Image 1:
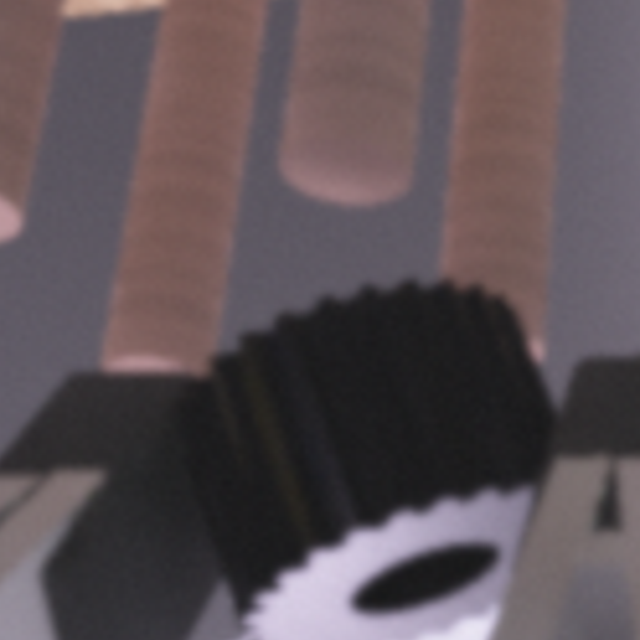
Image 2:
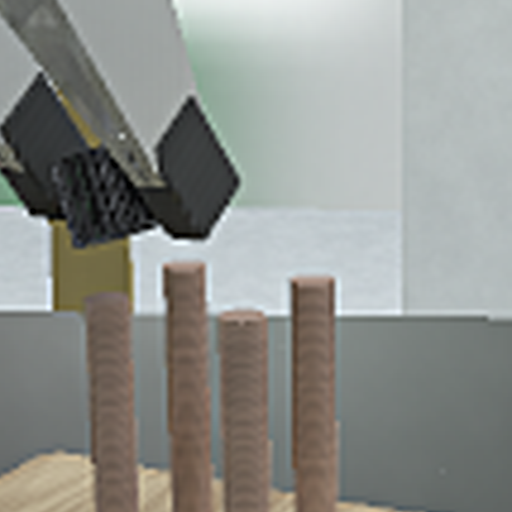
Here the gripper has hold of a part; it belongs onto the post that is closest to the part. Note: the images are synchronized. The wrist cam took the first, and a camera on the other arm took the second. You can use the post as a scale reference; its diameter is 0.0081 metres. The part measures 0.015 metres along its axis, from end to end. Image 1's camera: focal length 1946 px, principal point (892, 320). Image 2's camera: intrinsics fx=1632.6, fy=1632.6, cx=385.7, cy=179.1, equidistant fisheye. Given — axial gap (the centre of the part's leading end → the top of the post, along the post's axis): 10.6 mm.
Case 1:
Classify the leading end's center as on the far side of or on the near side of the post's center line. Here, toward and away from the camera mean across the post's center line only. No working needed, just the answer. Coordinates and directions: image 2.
Far side
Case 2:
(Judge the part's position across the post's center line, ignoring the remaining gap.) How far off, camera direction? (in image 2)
5.4 mm too far from the camera.
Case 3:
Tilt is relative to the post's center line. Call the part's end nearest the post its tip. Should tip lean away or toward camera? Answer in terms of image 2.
away
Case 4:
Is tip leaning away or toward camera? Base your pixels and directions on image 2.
toward
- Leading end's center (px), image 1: (354, 374)
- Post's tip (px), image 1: (346, 172)
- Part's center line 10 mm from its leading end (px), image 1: (401, 509)
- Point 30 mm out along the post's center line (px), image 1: (292, 630)
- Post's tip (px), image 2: (107, 298)
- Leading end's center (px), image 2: (134, 230)
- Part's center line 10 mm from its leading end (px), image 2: (118, 176)
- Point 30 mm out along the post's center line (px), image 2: (101, 127)
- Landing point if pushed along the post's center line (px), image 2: (136, 289)
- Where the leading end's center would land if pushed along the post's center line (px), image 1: (369, 230)
